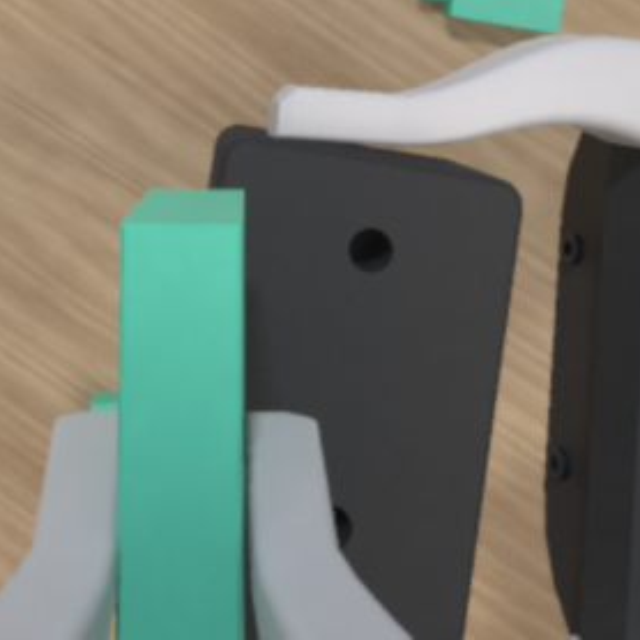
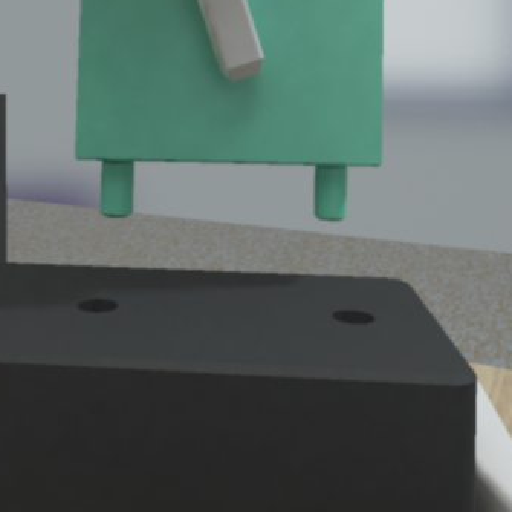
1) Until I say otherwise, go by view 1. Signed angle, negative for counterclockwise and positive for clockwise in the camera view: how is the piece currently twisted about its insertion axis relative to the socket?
-9.1°
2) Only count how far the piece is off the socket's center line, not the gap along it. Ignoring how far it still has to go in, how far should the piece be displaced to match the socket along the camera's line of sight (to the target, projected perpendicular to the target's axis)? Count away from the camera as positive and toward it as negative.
+7.3 mm
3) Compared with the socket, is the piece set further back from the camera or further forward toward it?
Further forward
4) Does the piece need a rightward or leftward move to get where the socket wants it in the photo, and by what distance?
Rightward, 17.0 mm
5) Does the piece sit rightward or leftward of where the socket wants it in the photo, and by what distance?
Leftward, 17.0 mm
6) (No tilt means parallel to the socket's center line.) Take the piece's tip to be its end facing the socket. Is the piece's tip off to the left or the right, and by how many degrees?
The right, 2.8°
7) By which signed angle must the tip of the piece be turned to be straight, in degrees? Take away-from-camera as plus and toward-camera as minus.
-1.6°
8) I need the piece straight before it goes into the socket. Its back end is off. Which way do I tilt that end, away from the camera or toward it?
Away from the camera.
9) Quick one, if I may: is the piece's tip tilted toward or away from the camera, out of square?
Away
